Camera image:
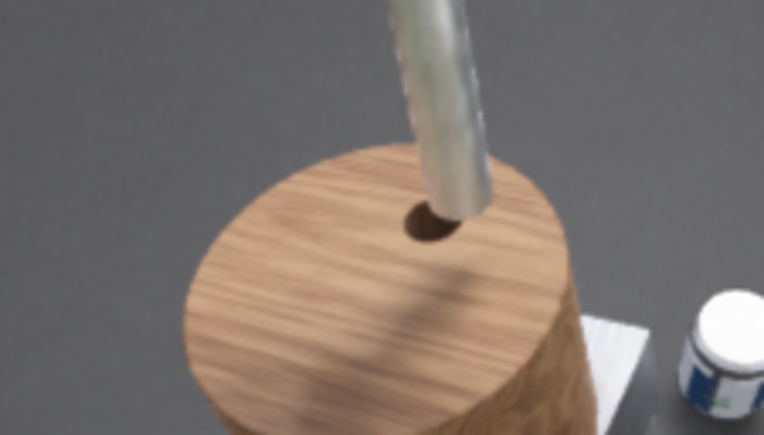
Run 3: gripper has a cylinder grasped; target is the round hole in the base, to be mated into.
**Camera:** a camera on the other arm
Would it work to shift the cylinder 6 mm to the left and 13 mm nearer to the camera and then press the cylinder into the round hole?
No. That move goes the wrong way. Tilt the cylinder's tail end 4° to the left, pivoting on its leading end. Move the cylinder 6 mm to the left and 13 mm further from the camera. Then push it straight in.
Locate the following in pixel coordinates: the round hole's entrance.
(433, 220)
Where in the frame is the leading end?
(462, 201)
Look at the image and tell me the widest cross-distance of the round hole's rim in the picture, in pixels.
62 px
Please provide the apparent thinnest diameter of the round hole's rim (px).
43 px
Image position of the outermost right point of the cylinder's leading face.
(487, 194)
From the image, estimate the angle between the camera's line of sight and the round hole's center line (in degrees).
46°
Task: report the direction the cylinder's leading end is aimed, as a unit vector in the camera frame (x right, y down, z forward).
[0.11, 0.67, 0.74]
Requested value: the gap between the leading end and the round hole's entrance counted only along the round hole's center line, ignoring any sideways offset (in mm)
15 mm
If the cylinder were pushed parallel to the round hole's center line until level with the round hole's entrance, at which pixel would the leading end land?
(478, 257)
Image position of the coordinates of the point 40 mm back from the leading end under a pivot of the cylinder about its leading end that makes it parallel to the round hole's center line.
(410, 17)
